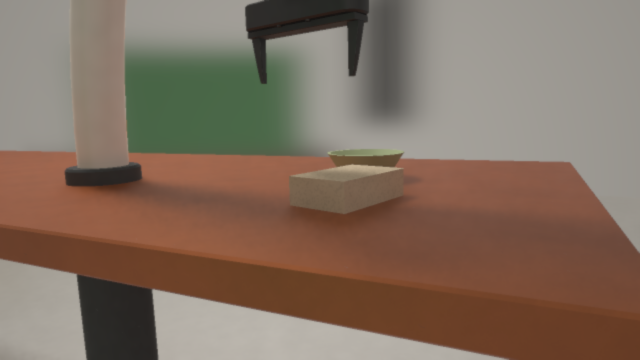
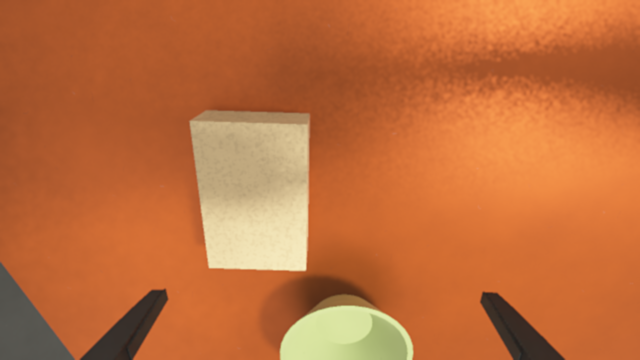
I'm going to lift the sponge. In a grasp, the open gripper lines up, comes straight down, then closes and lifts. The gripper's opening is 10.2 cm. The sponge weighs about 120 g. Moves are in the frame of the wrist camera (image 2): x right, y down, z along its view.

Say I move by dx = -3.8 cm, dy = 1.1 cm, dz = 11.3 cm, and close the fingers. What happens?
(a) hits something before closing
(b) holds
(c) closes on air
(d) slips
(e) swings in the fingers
b

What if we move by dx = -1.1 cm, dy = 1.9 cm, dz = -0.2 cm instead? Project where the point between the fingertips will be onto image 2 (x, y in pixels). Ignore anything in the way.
[287, 355]

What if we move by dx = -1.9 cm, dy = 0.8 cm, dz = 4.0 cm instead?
[278, 282]

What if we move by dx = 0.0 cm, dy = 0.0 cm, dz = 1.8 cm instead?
[322, 280]
